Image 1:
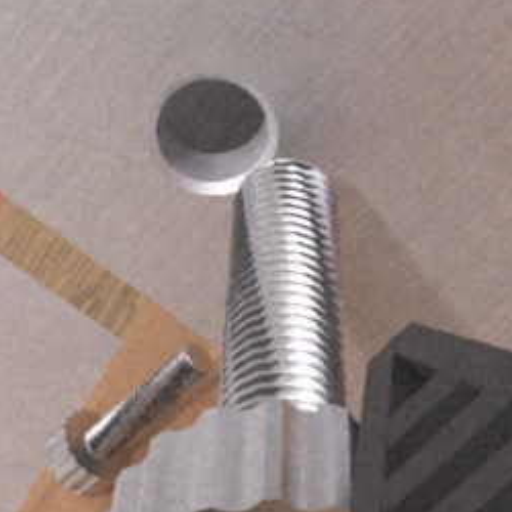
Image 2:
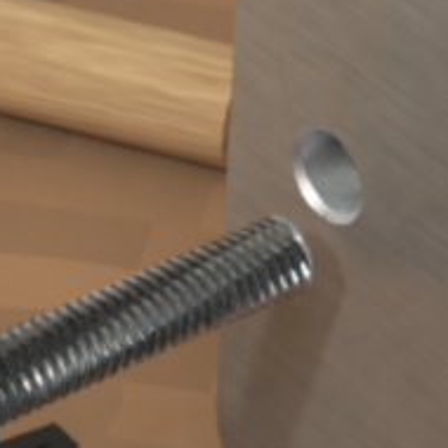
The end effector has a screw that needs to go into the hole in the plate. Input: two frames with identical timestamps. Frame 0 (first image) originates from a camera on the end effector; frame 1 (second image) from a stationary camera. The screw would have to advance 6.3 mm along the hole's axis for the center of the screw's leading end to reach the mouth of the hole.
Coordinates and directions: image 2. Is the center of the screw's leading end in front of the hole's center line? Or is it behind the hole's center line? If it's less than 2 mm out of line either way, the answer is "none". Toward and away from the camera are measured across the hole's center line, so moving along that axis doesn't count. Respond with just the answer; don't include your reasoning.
Behind
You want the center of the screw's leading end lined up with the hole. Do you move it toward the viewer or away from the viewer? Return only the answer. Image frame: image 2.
Toward
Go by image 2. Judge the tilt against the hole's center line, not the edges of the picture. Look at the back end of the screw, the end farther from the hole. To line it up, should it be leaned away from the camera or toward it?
Toward it
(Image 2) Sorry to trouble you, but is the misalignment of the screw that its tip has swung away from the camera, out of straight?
No
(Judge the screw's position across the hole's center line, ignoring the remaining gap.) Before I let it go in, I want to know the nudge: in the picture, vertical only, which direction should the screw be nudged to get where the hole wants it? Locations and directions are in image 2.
Up
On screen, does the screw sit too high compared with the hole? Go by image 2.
No
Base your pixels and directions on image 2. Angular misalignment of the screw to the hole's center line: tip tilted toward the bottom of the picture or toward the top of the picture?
Down
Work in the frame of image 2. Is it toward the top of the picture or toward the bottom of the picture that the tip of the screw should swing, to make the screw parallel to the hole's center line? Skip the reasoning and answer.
Up
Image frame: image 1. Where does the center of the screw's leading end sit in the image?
[285, 203]
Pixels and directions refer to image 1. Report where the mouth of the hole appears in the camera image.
[211, 135]
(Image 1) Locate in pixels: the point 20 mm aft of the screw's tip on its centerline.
[283, 319]
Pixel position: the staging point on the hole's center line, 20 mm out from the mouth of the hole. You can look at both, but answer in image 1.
[207, 230]
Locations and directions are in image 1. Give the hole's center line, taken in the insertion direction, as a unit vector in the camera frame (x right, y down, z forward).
[0.00, -0.49, 0.87]
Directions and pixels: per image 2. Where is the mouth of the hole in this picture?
[326, 174]
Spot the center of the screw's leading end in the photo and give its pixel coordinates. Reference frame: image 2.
[289, 253]
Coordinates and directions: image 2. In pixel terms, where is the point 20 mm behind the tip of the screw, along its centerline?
[150, 313]
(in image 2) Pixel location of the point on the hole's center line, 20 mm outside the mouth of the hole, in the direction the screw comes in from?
[194, 237]
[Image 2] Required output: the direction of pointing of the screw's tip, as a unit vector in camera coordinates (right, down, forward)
[0.78, -0.34, 0.53]
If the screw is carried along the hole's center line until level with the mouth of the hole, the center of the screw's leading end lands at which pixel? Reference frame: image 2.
[329, 233]
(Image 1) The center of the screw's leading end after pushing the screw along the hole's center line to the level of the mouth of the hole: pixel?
[284, 174]
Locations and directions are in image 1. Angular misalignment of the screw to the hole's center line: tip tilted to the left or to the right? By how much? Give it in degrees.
2 deg right
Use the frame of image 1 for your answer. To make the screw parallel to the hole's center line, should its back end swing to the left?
No
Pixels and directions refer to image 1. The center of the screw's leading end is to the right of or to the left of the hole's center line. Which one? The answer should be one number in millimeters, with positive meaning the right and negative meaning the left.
+7.0
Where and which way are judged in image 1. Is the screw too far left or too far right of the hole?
right
